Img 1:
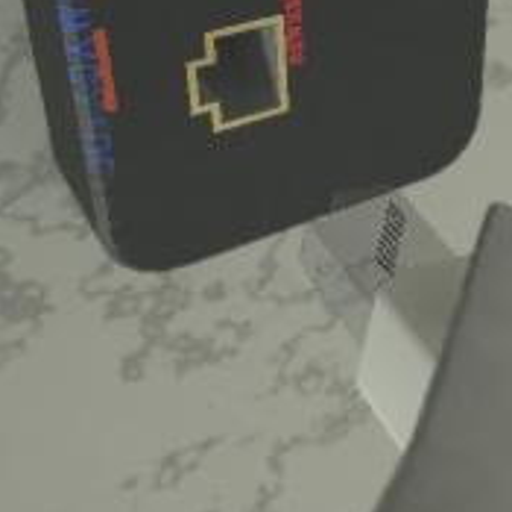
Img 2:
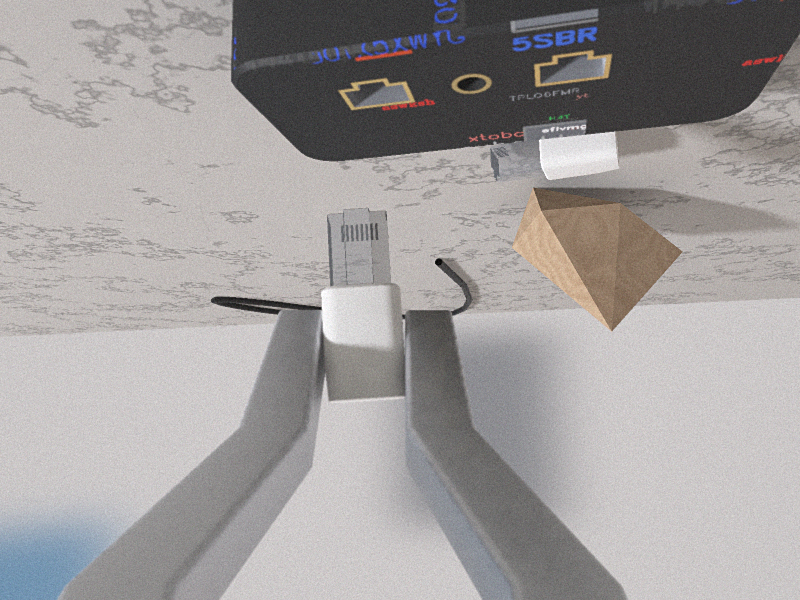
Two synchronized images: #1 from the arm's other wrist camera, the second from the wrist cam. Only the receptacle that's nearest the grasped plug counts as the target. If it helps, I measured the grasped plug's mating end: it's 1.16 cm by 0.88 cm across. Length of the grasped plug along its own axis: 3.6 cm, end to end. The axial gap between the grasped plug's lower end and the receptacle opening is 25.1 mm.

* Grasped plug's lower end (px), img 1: (351, 232)
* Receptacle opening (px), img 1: (248, 73)
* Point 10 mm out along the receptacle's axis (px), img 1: (285, 120)
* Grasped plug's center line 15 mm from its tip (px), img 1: (421, 319)
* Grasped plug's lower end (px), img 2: (357, 216)
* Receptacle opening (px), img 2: (377, 96)
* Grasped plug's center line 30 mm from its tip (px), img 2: (366, 367)
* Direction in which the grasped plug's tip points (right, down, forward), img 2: [-0.07, -0.98, 0.19]
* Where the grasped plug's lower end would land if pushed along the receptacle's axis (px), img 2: (356, 99)
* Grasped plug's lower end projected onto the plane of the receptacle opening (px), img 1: (252, 104)
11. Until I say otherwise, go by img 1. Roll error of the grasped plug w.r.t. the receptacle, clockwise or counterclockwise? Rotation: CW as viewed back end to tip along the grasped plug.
Clockwise
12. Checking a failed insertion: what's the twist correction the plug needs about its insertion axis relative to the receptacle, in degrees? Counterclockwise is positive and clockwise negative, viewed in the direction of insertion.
13°
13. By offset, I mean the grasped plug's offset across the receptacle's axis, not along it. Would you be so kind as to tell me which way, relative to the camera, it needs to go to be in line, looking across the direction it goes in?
Toward the camera
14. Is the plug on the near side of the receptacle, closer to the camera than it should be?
No
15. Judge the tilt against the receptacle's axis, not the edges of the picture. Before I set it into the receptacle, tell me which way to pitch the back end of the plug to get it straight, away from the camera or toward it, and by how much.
Away from the camera by 3°
